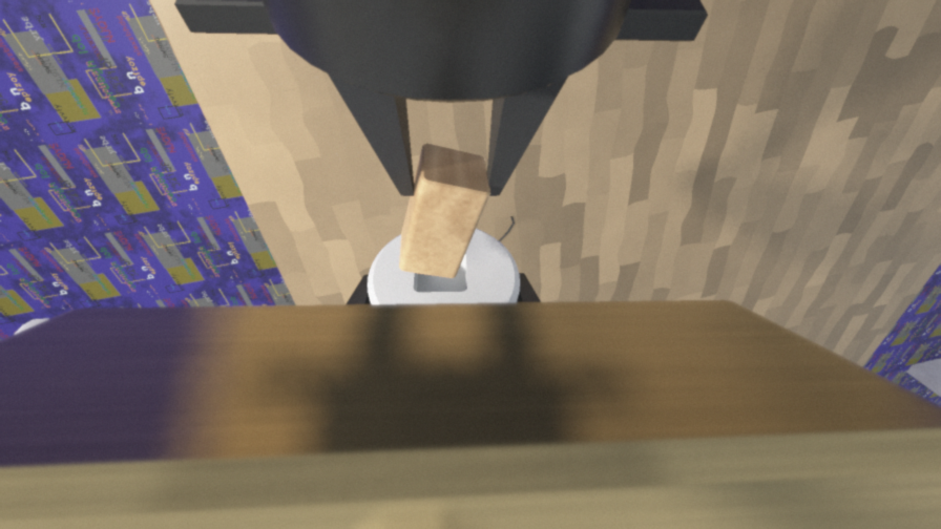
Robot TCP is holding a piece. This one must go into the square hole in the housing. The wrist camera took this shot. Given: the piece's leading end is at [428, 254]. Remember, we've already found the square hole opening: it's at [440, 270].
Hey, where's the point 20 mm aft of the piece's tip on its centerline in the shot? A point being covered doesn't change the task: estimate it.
[440, 214]
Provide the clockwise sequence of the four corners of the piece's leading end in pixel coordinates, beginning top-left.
[402, 232], [452, 240], [454, 278], [400, 270]
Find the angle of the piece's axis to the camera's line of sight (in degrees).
46
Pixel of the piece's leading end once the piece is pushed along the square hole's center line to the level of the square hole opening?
[429, 277]
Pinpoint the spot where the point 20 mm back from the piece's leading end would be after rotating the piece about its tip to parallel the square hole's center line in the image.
[424, 215]
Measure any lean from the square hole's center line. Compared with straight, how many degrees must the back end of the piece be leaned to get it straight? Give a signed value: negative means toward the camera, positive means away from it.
-3°
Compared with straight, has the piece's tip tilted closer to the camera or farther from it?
Closer to the camera.
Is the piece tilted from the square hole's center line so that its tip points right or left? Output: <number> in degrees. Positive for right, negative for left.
-16
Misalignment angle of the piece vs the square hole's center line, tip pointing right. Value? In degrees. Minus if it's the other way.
-16
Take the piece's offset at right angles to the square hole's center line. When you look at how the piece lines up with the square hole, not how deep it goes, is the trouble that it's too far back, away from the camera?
No
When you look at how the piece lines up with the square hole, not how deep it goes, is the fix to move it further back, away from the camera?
Yes
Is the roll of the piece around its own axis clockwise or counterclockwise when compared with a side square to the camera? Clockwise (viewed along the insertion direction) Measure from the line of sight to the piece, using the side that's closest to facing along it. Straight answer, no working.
Counterclockwise
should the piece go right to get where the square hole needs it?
yes
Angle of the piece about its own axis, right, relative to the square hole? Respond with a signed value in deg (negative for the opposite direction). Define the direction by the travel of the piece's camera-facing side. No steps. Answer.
1
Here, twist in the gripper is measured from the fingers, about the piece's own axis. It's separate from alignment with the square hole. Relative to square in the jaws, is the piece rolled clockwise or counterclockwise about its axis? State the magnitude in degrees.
2 degrees counterclockwise
